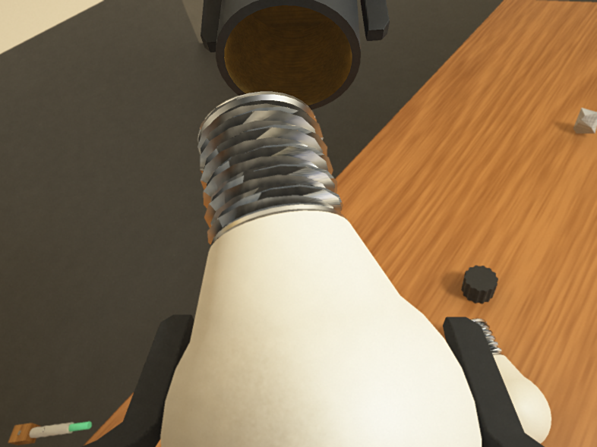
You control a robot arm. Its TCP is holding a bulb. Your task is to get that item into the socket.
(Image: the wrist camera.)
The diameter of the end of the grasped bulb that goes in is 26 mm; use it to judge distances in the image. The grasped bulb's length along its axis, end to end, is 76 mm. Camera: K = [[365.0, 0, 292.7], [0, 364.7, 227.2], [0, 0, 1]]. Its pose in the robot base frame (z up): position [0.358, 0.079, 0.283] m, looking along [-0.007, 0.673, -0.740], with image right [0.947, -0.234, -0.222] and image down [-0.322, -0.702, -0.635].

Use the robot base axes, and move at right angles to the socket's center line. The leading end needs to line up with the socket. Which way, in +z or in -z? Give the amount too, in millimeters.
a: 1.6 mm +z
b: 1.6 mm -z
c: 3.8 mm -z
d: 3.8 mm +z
d
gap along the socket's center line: 13.9 mm
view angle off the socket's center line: 44 degrees
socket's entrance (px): [288, 64]

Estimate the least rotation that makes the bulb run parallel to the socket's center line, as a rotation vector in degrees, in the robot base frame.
[1, 4, -12]
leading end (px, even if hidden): [258, 135]
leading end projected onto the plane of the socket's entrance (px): [261, 84]

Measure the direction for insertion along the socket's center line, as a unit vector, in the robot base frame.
[0.31, 0.90, 0.31]

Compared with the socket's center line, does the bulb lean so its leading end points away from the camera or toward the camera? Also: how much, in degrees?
away, 4 degrees

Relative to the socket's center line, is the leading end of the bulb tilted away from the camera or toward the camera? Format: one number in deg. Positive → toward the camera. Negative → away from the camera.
-4

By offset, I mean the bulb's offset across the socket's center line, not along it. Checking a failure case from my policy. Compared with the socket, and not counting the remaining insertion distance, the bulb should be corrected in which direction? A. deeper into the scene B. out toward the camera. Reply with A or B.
B

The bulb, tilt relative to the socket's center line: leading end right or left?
left

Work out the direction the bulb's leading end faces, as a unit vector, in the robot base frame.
[0.09, 0.95, 0.30]
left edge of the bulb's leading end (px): [201, 140]
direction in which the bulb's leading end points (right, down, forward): [-0.20, -0.89, 0.42]
